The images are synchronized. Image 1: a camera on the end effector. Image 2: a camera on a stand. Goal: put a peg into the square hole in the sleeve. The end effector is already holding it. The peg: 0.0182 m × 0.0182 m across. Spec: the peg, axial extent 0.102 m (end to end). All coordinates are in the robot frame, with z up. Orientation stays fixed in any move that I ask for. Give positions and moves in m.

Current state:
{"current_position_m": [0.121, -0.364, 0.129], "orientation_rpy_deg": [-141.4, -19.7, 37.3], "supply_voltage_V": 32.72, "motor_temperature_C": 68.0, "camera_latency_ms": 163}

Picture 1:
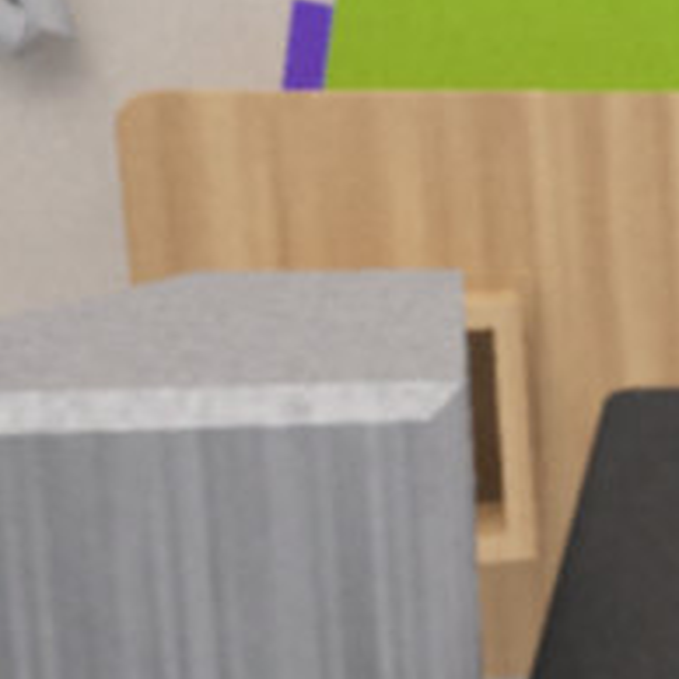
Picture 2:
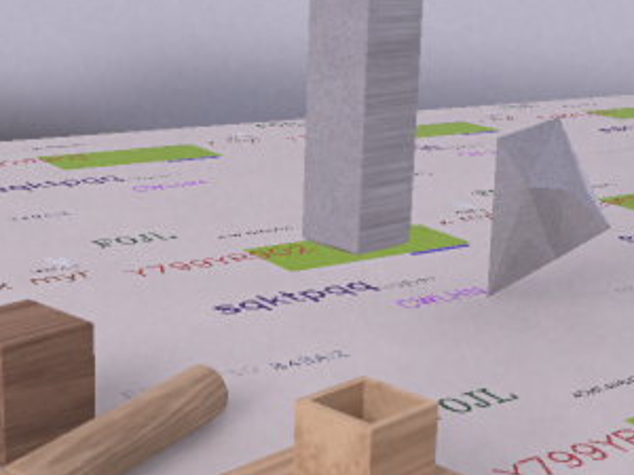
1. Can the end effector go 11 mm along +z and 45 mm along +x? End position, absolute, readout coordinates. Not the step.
[0.166, -0.364, 0.140]
